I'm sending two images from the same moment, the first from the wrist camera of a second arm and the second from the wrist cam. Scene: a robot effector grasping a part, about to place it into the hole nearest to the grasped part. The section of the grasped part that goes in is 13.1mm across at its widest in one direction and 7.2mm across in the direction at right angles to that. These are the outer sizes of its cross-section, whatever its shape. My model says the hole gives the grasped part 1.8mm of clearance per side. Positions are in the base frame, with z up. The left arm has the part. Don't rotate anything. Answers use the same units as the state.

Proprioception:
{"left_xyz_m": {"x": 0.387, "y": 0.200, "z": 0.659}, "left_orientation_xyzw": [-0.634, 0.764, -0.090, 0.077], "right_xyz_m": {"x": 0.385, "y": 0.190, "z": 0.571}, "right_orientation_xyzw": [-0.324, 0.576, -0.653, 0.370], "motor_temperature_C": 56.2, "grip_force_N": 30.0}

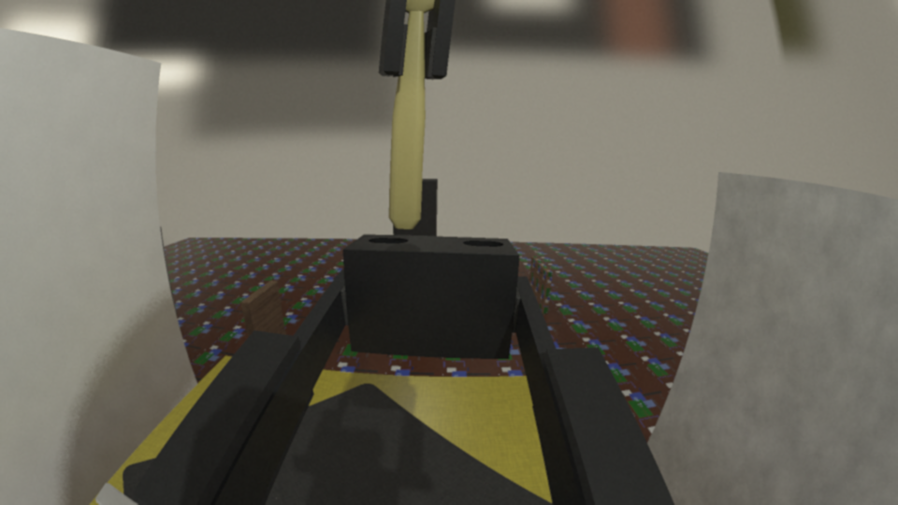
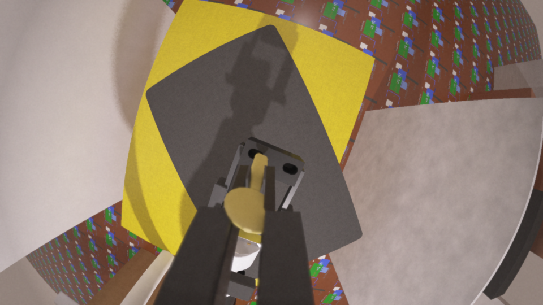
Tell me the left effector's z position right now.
0.659 m
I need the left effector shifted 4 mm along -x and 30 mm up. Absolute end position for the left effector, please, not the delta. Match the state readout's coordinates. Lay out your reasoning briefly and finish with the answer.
Now at {"x": 0.387, "y": 0.200, "z": 0.659}
Move by {"x": -0.004, "y": 0.000, "z": 0.030}
x: 0.387 - 0.004 = 0.383
y: 0.200 + 0.000 = 0.200
z: 0.659 + 0.030 = 0.689
Final answer: {"x": 0.383, "y": 0.200, "z": 0.689}
